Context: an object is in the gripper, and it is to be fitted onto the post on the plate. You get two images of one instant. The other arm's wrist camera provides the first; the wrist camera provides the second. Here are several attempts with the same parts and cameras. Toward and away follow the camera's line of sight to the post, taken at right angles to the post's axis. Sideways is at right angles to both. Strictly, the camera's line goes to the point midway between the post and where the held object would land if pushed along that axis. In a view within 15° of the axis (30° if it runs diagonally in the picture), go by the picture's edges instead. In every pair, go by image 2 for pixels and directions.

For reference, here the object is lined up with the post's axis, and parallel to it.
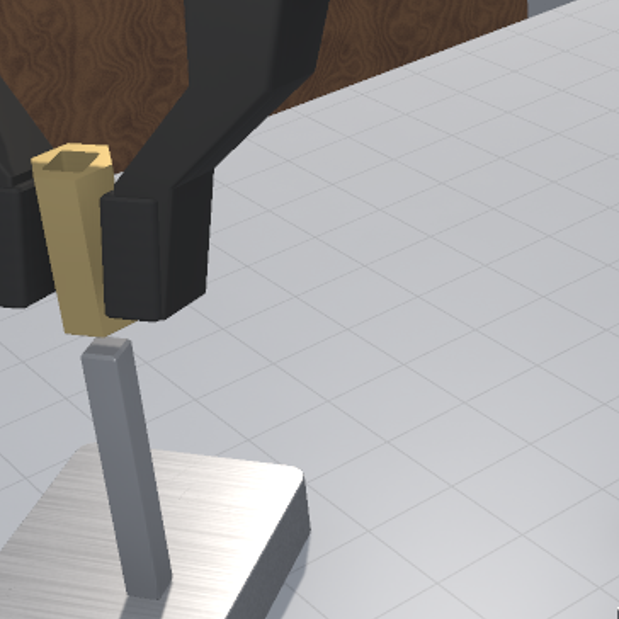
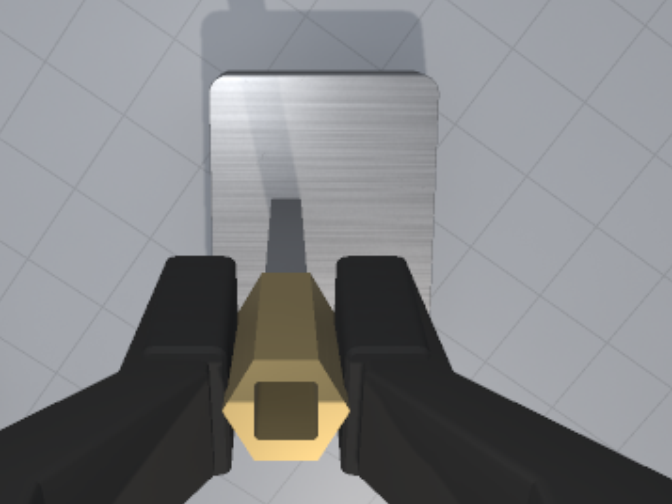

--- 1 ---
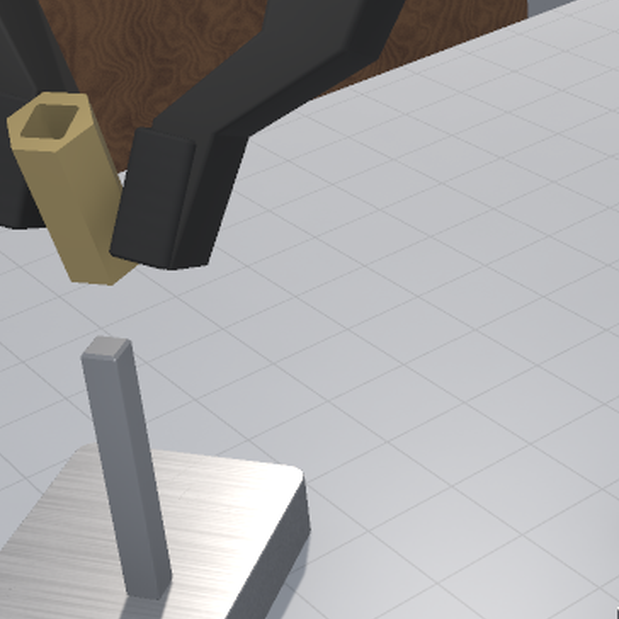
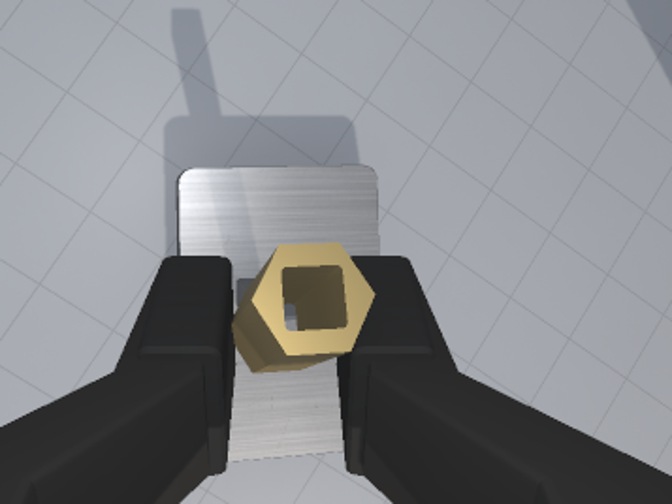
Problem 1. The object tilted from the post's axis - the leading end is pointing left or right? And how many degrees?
0°
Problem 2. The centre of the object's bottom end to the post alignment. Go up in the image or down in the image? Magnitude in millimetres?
down, 5 mm
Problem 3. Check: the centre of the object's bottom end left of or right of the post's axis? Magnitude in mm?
left, 6 mm

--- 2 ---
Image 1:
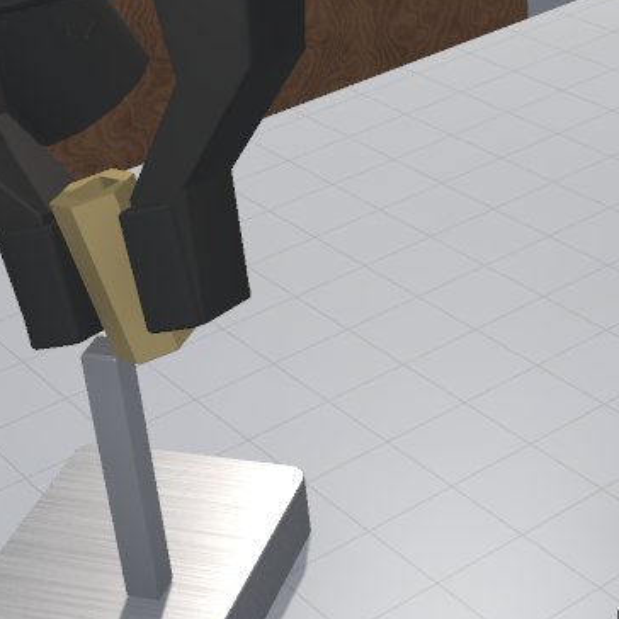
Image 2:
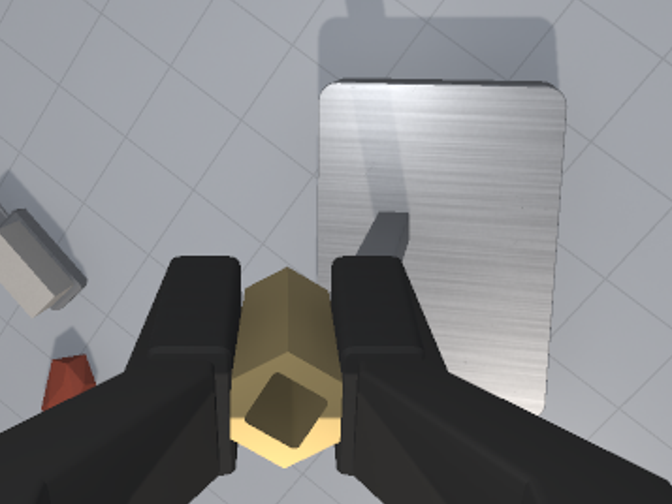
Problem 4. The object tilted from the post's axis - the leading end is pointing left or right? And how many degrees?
left, 13°
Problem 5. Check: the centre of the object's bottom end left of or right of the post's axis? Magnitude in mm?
left, 9 mm

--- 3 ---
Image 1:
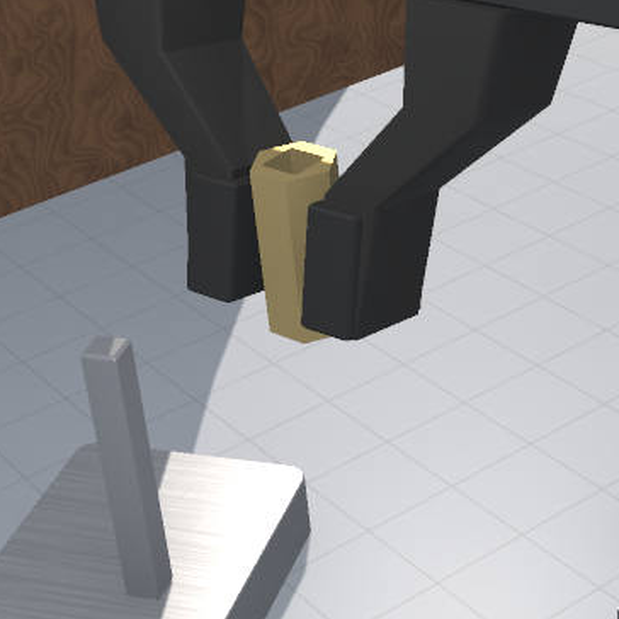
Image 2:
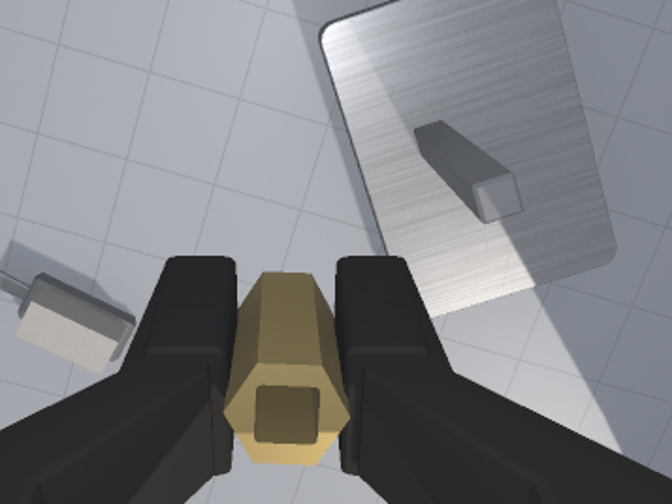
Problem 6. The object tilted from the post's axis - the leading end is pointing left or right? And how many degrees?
0°
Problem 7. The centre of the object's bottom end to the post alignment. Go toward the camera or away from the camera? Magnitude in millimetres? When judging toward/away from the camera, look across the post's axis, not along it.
toward, 1 mm
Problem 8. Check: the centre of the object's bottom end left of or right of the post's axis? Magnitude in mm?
left, 34 mm

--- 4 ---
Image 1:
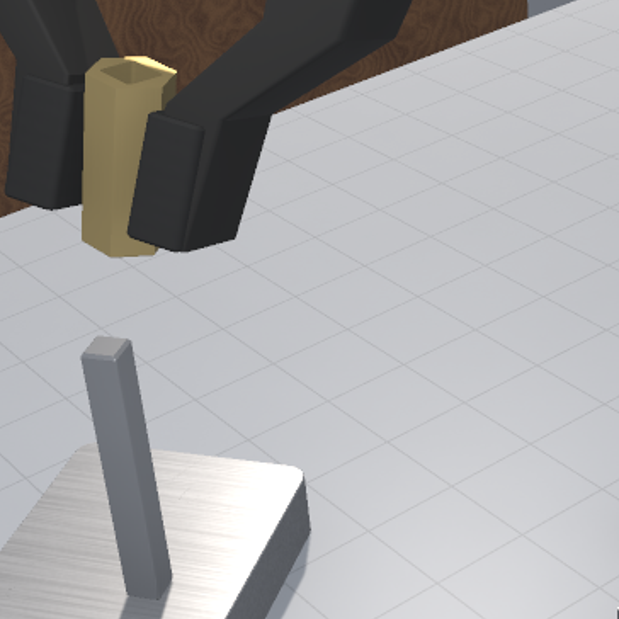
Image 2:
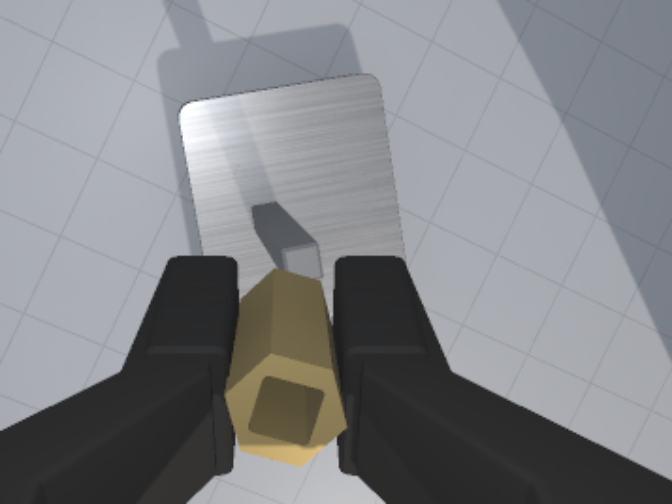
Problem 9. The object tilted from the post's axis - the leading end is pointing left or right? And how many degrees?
right, 9°
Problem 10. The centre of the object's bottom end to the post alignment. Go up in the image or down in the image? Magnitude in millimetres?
up, 2 mm
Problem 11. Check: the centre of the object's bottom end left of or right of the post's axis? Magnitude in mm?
left, 6 mm

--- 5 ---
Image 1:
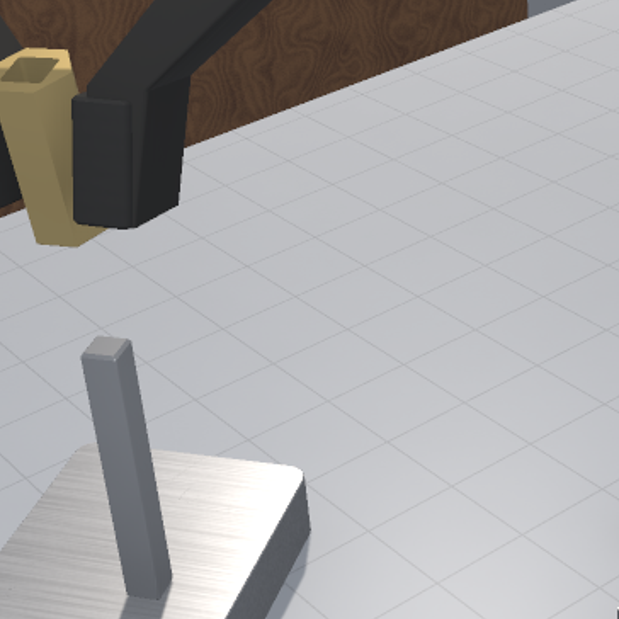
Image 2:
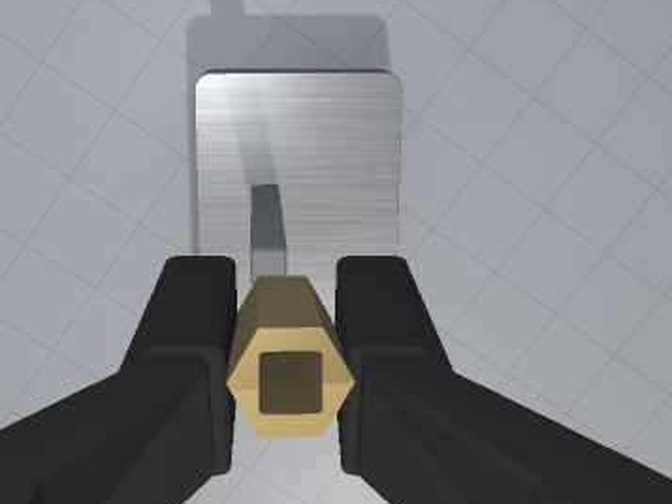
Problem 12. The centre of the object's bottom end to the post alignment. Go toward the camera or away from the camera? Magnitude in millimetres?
0 mm
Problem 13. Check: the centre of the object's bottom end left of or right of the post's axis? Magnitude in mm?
right, 2 mm
